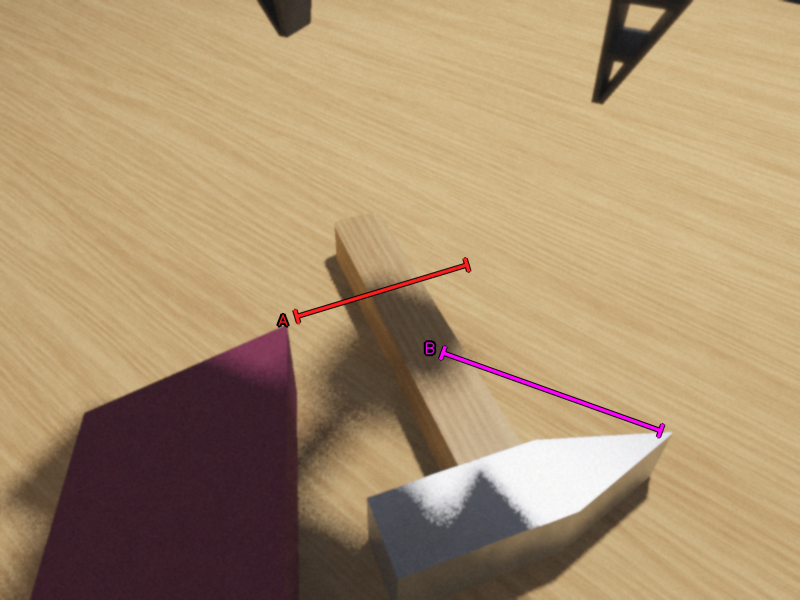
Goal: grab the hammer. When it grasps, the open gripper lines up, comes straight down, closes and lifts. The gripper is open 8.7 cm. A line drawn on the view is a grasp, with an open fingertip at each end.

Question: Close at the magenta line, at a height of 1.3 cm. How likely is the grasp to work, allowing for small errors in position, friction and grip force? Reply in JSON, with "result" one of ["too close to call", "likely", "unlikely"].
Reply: {"result": "unlikely"}

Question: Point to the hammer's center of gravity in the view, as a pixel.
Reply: [493, 493]
